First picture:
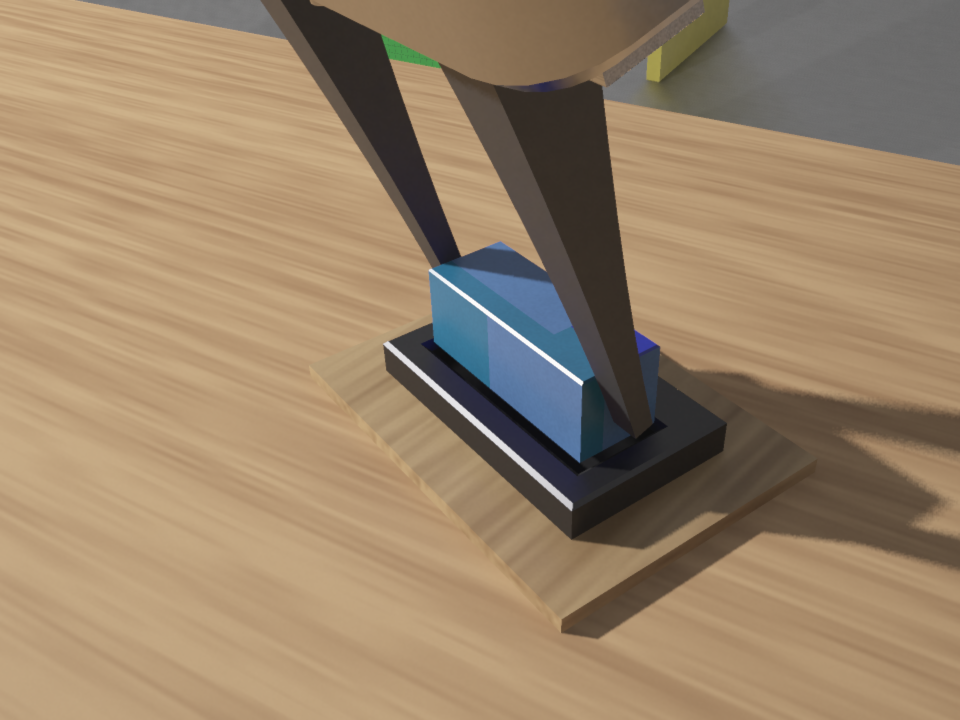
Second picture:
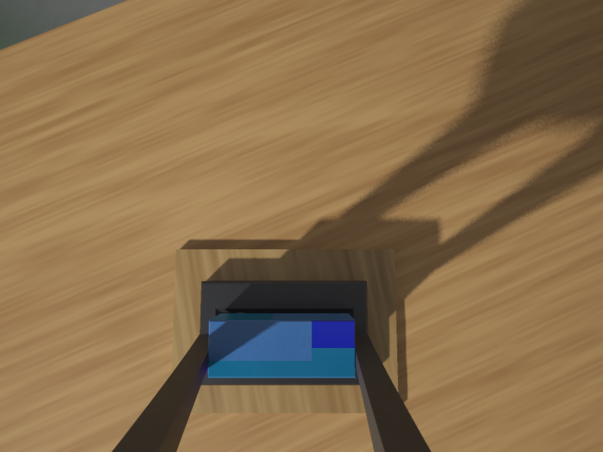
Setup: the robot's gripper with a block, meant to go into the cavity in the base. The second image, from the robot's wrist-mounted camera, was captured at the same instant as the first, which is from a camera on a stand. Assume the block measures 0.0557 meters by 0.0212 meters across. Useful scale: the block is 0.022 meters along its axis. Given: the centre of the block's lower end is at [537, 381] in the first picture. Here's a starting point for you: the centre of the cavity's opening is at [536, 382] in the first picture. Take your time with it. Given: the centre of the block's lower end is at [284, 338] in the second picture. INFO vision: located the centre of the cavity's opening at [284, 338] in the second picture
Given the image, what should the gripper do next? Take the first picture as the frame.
It's lined up and straight, so push it straight in.
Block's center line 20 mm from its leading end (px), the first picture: [537, 310]
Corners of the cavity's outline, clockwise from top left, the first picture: [431, 344], [502, 313], [655, 425], [578, 467]
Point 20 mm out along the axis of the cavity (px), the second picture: [282, 348]
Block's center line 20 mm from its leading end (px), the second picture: [282, 348]
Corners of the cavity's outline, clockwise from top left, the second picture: [220, 313], [348, 313], [349, 364], [218, 364]
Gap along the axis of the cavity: 0.2 mm
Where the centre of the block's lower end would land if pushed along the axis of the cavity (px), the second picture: [284, 338]
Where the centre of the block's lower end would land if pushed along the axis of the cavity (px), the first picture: [537, 382]
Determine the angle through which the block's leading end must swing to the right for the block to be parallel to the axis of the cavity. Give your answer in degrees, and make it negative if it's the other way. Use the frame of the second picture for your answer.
0
